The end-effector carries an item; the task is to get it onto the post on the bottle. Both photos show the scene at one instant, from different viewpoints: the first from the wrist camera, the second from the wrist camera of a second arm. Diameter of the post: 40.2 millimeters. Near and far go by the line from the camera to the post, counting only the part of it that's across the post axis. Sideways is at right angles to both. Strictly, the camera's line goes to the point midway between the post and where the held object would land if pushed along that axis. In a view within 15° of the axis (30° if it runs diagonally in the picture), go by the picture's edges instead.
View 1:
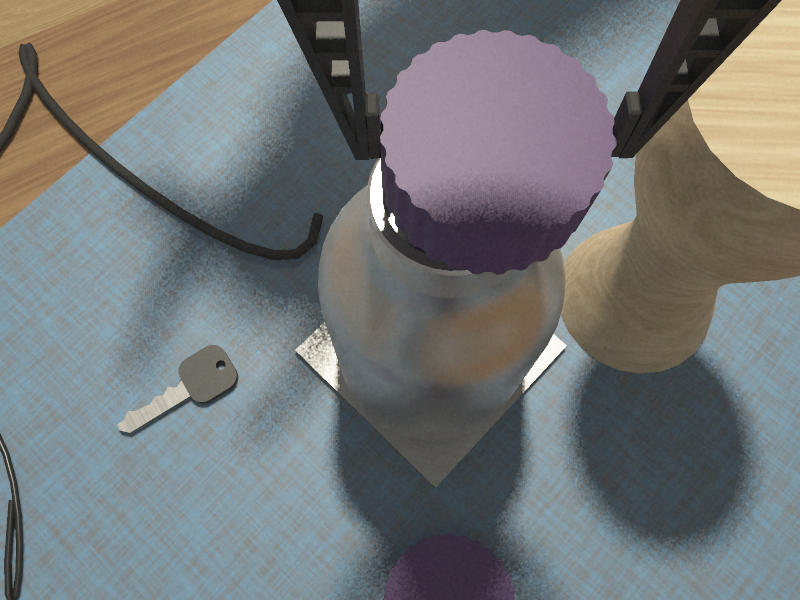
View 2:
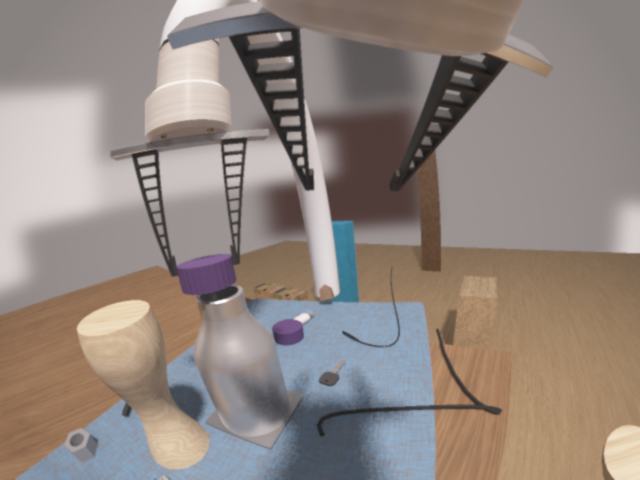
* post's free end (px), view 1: (453, 193)
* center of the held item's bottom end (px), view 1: (485, 176)
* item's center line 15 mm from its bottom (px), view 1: (494, 142)
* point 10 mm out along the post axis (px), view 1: (456, 172)
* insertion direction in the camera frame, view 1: [0.00, 0.33, 0.94]
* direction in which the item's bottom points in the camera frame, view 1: [-0.01, 0.30, 0.96]
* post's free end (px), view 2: (219, 292)
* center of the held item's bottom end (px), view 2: (209, 285)
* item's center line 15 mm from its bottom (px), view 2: (205, 267)
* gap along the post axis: 8.2 mm
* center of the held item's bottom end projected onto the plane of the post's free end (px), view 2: (211, 294)
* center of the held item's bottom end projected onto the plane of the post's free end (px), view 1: (481, 194)
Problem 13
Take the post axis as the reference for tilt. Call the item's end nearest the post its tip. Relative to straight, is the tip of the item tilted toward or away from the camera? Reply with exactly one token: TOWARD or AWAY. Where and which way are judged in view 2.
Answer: TOWARD
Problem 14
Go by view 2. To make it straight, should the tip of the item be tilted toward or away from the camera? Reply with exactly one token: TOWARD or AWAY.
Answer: AWAY
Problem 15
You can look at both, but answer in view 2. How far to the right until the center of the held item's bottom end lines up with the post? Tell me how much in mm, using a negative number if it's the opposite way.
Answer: +6.6
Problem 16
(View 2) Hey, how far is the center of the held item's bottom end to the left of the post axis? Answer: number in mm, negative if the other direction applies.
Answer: +6.6
